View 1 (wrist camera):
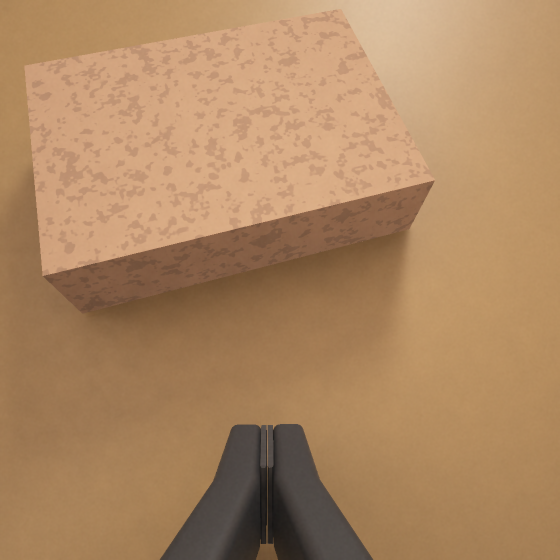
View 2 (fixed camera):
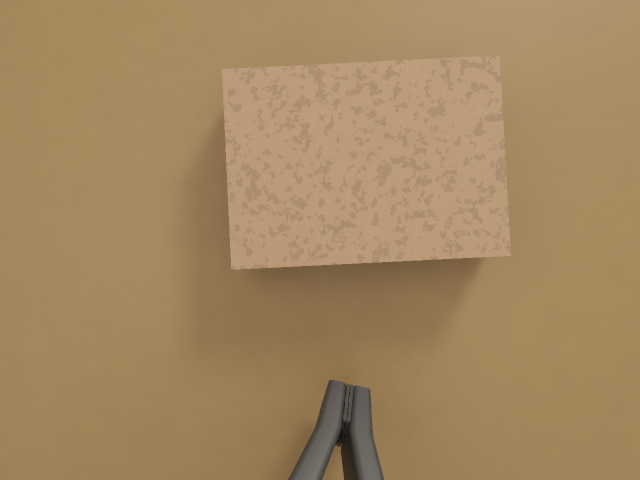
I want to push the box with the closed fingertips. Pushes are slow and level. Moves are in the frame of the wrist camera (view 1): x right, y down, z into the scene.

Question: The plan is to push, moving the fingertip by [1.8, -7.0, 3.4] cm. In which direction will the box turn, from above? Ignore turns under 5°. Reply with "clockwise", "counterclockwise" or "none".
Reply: counterclockwise
